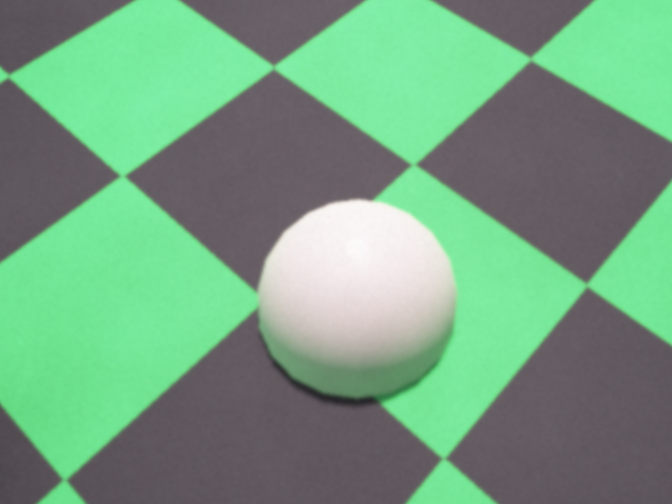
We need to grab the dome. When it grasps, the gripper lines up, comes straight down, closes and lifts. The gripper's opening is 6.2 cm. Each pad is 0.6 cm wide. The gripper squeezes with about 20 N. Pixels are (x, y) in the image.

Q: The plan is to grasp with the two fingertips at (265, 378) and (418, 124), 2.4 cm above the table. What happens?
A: The fingers miss it, and close on air.
